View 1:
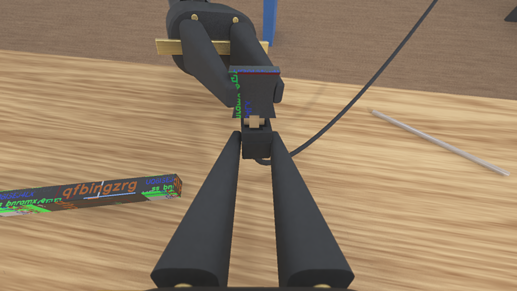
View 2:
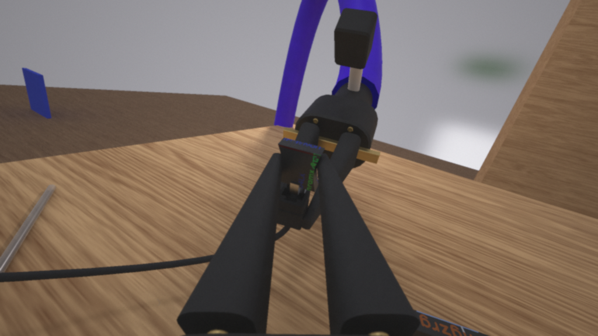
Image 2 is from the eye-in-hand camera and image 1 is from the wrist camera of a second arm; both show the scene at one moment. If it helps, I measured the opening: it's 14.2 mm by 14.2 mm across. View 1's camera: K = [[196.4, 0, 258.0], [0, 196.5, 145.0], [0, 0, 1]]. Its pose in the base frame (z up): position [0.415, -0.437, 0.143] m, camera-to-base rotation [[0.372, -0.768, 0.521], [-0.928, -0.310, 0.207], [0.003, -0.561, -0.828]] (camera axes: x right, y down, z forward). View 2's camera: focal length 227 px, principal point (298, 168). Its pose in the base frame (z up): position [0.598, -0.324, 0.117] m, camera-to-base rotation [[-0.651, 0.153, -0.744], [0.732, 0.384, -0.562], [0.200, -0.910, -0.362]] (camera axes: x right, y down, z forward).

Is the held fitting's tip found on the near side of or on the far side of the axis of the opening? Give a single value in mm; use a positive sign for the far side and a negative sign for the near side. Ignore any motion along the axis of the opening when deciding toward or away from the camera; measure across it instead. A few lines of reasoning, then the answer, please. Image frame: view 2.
View 2: leading end at (296, 189), opening at (293, 193)
View 1: leading end at (254, 122), opening at (255, 123)
Let g be the gap along the axis, d the offset away from view 2's camera, and s the offset to the right in view 2
s ≈ 2.0 mm
In view 2 it looks 3.2 mm out along the axis: 0.74 g + 0.67 d - 0.01 s = 3.2
In view 1 it looks 0.7 mm out along the axis: 0.83 g - 0.53 d - 0.19 s = 0.7
Solving: g = 2.6 mm, d = 2.0 mm
=> +2.0

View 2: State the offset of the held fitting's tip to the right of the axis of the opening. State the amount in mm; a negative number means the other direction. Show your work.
Leading end at (296, 189), opening at (293, 193)
Gap along the axis ≈ 2.5 mm
Pushed straight in, it lands at (296, 191)
Its miss has a component of 2.9 px right
Scale that way ≈ 1.5 px/mm
Offset = 2.9 / 1.5 = 1.9 mm
=> +1.9

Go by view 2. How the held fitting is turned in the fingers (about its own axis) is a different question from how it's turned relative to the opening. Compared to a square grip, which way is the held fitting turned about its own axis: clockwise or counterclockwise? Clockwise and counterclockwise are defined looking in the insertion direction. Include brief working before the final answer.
Across its leading end, its midline runs from (288, 186) to (305, 191)
Square in the fingers, that would run from (288, 188) to (305, 189)
So it's rolled about 20° clockwise
=> clockwise

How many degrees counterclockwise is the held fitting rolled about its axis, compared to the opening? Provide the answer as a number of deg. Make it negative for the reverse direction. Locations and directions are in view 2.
-3

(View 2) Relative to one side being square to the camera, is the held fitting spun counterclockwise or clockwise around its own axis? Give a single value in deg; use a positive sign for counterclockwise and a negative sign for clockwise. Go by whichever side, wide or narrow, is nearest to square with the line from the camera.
-17

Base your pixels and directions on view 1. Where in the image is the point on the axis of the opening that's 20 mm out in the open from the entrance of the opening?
(256, 94)

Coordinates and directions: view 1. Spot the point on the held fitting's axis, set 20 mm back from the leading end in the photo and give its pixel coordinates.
(254, 92)

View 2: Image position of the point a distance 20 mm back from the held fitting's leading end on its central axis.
(299, 164)

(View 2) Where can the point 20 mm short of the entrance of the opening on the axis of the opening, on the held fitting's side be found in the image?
(295, 169)

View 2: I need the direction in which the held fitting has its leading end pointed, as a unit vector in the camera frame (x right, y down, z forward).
[-0.09, 0.81, 0.58]

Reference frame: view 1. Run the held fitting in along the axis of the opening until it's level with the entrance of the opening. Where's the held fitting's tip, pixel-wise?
(253, 125)
